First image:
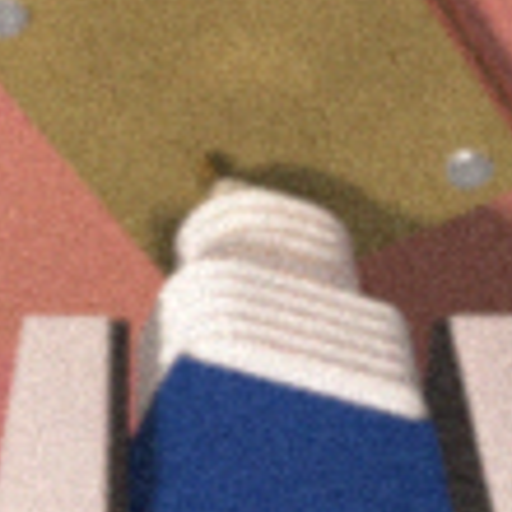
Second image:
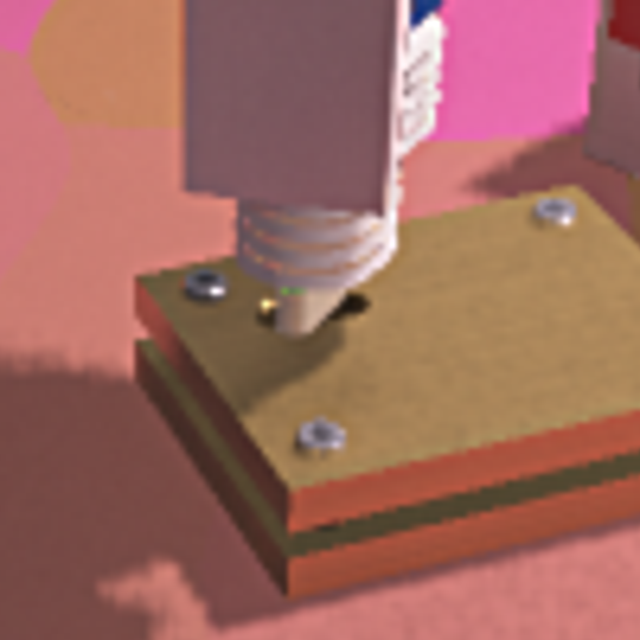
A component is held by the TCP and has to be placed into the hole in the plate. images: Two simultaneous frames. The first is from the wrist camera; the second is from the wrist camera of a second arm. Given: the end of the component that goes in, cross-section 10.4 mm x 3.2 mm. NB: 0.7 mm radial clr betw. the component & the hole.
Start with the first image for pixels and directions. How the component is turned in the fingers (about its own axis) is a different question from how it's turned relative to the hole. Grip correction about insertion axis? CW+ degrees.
-21°

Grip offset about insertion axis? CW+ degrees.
+21°

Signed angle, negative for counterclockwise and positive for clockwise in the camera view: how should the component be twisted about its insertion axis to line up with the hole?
36°

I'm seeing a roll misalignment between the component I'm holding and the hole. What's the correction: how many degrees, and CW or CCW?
36° CW

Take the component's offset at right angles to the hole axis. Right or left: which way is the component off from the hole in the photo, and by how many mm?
Right, 2.2 mm

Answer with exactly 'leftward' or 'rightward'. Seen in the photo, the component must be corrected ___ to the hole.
leftward
